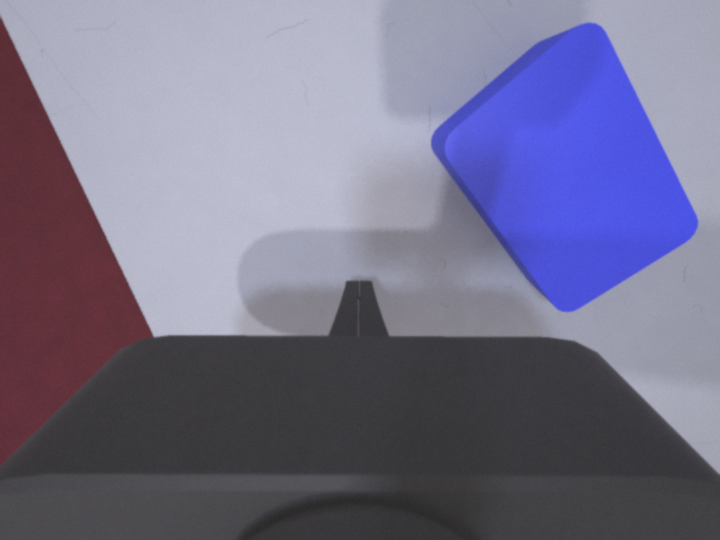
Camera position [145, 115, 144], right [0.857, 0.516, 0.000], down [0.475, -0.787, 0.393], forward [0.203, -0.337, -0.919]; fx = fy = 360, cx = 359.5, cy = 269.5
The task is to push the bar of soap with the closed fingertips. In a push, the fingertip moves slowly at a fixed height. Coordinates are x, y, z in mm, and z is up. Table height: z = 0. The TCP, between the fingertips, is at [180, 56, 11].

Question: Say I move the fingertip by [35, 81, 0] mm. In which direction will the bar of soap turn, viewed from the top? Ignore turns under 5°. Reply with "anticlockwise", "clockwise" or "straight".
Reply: clockwise
